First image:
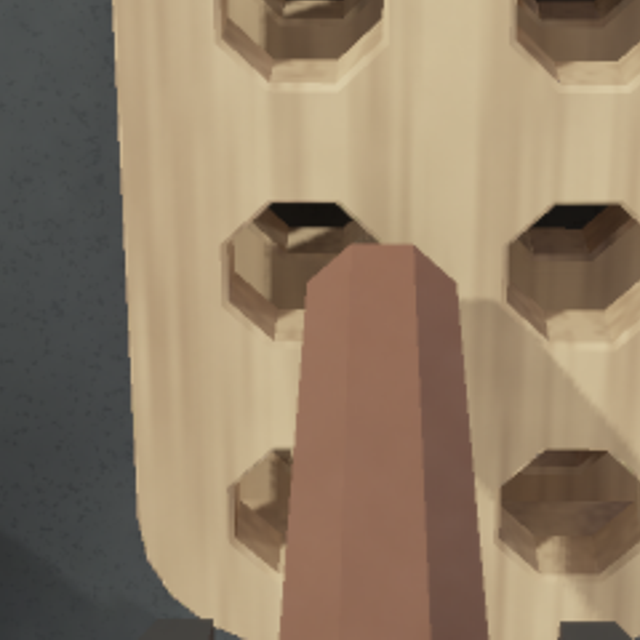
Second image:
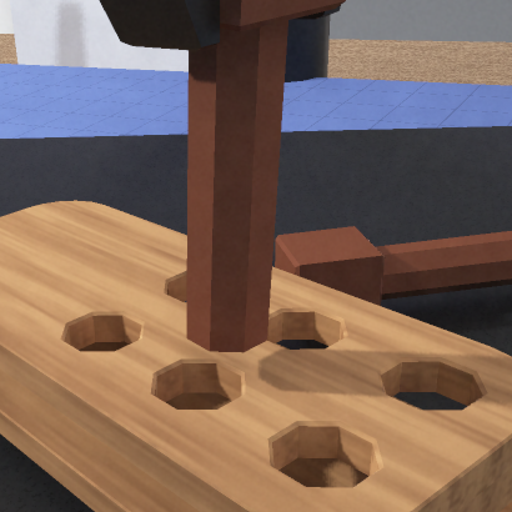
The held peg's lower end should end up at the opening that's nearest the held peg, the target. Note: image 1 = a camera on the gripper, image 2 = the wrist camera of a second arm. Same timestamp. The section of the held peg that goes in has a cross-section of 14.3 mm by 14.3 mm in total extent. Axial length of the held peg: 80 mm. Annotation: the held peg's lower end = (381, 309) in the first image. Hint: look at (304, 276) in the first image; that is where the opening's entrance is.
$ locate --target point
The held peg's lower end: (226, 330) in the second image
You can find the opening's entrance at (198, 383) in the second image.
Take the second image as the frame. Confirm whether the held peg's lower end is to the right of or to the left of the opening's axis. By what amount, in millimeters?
Right, 5 mm
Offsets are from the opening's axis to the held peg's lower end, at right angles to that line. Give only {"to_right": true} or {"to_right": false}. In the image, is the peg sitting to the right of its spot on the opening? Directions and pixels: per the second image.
{"to_right": true}
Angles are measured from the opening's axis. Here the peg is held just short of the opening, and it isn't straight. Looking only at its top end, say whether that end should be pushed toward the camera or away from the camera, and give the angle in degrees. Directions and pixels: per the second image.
Away from the camera, 2.1°
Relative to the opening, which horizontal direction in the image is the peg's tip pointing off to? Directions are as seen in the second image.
Left
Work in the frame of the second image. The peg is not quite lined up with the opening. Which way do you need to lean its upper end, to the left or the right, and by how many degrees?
To the left, 2.5°
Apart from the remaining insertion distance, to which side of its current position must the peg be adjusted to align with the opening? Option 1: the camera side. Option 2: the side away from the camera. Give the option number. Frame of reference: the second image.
1
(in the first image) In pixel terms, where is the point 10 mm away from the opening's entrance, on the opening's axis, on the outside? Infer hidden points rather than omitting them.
(299, 326)
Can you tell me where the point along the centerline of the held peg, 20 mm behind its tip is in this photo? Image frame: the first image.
(382, 438)
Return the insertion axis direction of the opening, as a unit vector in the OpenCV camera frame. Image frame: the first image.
[-0.01, -0.30, 0.95]
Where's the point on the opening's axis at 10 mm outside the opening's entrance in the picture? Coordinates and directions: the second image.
(196, 335)
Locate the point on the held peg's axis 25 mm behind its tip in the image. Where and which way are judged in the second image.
(231, 203)
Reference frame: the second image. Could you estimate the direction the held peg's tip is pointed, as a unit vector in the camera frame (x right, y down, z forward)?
[0.06, 0.86, 0.51]
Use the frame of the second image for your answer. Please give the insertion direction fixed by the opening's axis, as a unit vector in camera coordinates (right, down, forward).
[0.10, 0.87, 0.48]
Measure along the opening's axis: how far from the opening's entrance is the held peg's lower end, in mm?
8 mm
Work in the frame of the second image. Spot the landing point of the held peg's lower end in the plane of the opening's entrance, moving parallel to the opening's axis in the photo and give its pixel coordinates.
(227, 365)
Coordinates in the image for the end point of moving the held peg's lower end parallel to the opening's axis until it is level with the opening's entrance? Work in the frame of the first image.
(382, 272)
